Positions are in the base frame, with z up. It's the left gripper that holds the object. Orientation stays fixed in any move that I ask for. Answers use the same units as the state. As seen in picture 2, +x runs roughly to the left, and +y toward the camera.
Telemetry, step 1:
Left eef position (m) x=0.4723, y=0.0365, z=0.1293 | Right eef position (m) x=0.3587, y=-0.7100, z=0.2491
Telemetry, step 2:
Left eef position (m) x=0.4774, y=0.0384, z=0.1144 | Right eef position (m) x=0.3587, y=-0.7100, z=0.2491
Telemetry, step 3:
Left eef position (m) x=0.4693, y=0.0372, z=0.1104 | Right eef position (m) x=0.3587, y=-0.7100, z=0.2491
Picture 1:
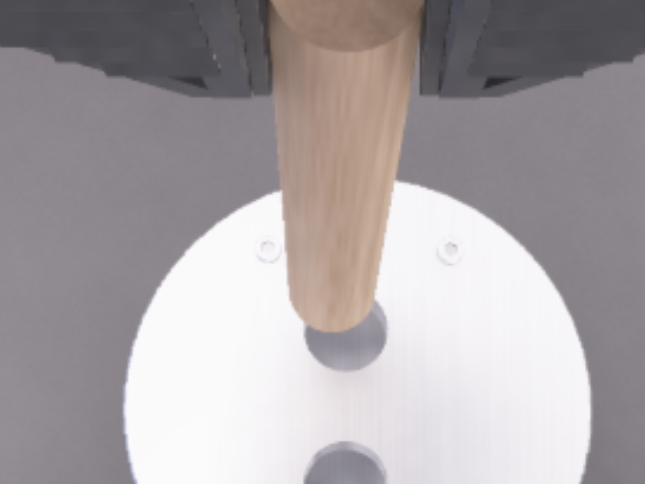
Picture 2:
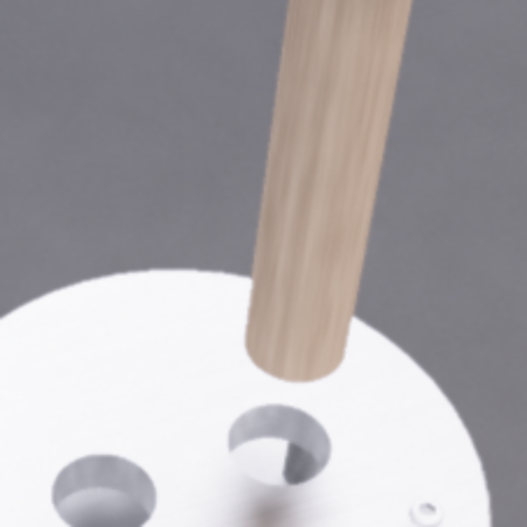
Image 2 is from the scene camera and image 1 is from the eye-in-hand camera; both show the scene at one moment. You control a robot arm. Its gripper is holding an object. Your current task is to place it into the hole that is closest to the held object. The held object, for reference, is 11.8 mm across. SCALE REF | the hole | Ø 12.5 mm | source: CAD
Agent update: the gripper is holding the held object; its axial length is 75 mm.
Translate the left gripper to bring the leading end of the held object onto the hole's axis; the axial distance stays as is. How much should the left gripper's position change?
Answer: x=0.0002, y=0.0024, z=0.0000
